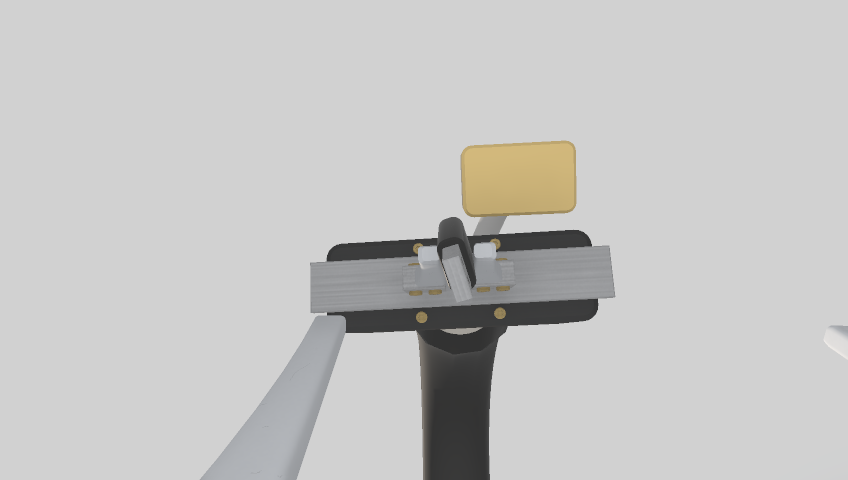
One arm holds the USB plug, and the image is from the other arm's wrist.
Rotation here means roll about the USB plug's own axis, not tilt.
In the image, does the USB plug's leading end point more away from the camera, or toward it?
Toward

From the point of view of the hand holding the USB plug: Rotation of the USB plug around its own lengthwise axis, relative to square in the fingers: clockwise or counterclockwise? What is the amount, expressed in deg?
Clockwise, 14°
